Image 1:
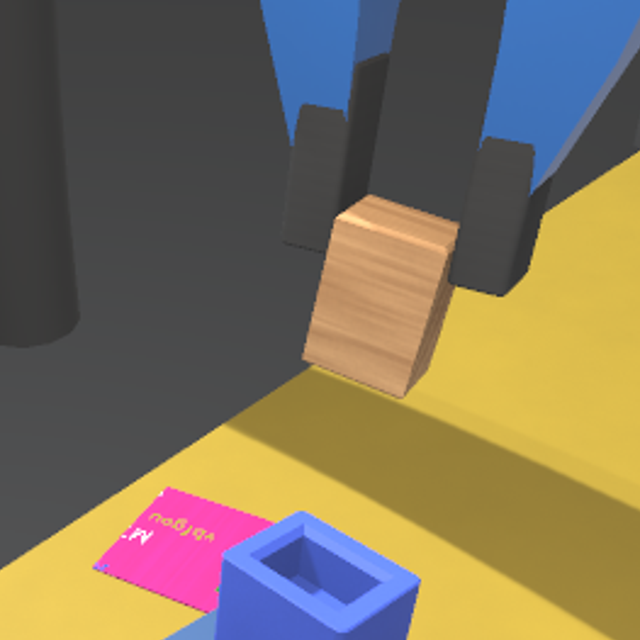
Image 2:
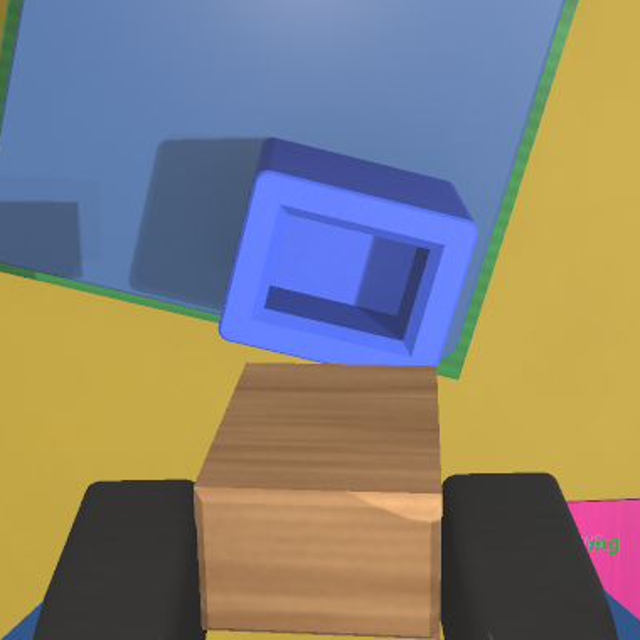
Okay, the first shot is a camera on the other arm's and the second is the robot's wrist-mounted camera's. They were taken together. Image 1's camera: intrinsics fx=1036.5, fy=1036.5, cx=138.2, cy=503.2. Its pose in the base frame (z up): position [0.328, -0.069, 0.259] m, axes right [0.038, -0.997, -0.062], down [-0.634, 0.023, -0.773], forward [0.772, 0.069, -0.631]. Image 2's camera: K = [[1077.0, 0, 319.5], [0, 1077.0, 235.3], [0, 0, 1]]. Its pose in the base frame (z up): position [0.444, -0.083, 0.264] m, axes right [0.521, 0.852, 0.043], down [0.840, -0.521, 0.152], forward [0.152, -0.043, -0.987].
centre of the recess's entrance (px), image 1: (320, 565)
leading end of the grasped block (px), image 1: (364, 368)
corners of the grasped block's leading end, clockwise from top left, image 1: (307, 362), (332, 339), (421, 373), (398, 398)
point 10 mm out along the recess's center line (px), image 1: (328, 522)
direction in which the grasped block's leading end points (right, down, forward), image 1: [-0.11, 0.78, 0.62]
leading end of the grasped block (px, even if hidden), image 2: (341, 419)
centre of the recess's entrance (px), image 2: (346, 282)
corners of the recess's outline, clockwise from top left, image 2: (287, 217), (431, 252), (403, 345), (263, 311)
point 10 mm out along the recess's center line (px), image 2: (349, 308)
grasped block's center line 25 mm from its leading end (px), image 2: (317, 565)
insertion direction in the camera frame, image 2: [-0.01, -0.28, 0.96]
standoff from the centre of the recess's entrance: 42.0 mm
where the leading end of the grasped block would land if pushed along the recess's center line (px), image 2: (332, 278)
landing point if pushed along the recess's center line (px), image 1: (328, 570)

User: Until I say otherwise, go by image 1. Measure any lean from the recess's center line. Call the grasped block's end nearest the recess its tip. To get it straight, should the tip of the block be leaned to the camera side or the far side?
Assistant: Lean it 3° to the camera side.

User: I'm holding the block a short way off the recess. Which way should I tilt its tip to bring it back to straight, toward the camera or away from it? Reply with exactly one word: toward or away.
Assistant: toward

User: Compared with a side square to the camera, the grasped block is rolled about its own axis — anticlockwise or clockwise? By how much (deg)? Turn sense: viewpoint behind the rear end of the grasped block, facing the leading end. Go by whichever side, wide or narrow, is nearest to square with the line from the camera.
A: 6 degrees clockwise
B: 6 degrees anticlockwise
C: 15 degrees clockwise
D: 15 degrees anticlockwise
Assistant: C

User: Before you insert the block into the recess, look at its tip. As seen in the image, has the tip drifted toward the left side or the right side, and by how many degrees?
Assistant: The left side, 5 degrees

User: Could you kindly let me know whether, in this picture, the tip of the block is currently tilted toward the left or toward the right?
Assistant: The tip is tilted toward the left.

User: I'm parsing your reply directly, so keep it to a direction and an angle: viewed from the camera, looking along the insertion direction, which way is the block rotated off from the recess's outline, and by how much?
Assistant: counterclockwise 15°

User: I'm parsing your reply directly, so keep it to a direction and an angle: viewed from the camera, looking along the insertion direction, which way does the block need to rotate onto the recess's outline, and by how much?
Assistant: clockwise 15°

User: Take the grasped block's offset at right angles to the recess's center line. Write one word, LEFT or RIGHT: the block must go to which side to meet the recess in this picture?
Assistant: LEFT

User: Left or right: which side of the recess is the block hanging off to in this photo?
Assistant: right

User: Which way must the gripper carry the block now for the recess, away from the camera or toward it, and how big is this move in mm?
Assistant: Away from the camera, 1.1 mm.

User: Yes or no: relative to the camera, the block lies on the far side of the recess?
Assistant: No
